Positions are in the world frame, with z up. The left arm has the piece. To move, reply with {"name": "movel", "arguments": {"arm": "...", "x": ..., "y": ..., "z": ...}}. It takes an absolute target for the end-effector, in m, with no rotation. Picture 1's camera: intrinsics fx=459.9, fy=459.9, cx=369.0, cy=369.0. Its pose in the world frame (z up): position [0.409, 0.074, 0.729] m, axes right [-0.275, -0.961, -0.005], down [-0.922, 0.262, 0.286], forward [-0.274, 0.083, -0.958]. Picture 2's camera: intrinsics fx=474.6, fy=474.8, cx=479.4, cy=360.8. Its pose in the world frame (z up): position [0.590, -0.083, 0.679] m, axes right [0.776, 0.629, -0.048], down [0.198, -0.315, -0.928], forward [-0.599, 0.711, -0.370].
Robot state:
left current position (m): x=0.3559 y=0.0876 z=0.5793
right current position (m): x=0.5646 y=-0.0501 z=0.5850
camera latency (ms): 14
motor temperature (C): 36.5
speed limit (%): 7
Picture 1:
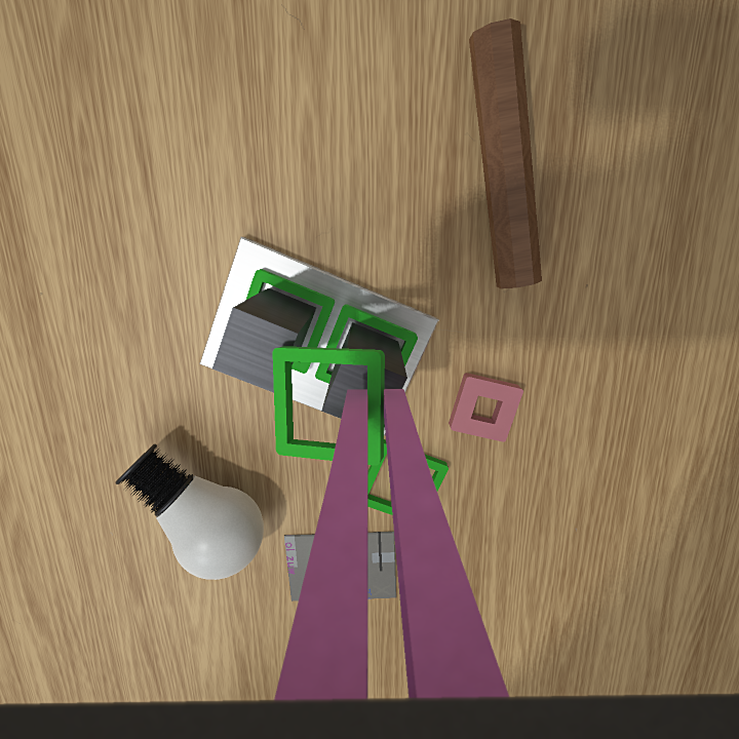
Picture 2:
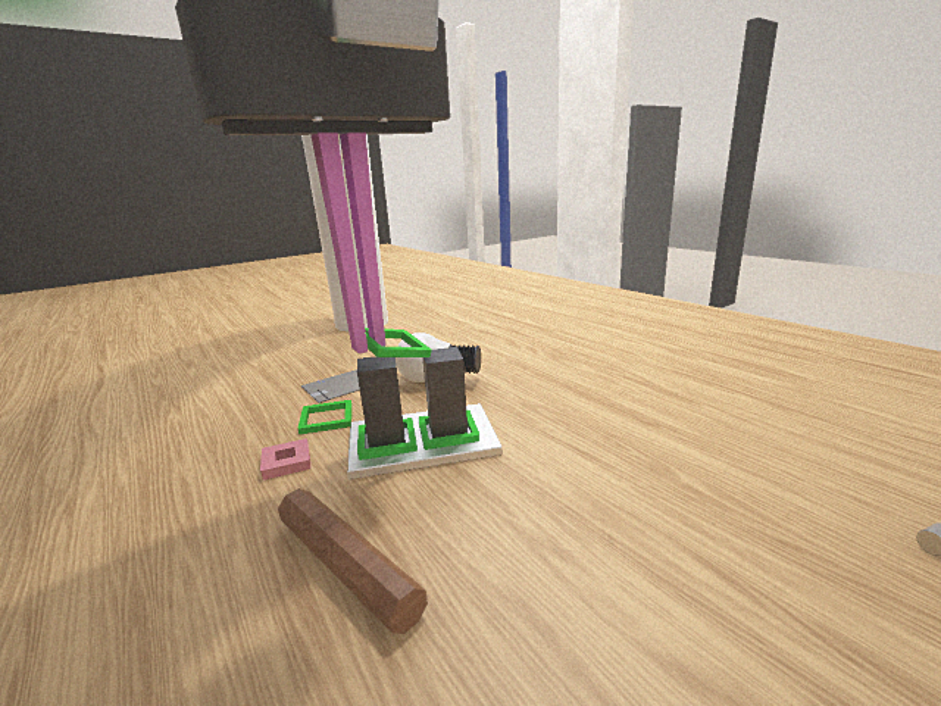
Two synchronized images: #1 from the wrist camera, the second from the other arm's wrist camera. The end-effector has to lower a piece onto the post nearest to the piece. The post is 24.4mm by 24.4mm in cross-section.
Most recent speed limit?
7%
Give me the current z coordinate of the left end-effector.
0.5793
